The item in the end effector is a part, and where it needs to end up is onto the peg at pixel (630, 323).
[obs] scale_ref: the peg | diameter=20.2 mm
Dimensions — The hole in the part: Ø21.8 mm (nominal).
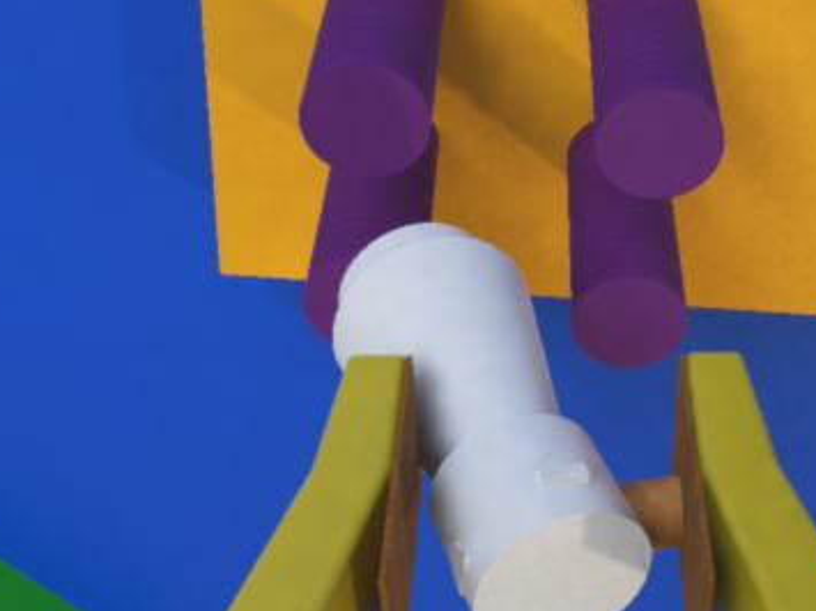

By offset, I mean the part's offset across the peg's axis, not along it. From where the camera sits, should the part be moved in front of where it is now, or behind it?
behind

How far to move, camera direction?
21.5 mm away from the camera.

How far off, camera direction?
21.5 mm too close to the camera.

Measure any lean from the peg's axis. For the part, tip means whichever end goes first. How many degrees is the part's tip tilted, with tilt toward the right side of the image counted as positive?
-20°

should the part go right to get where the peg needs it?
yes

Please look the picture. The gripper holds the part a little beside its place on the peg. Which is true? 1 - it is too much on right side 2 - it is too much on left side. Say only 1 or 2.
2
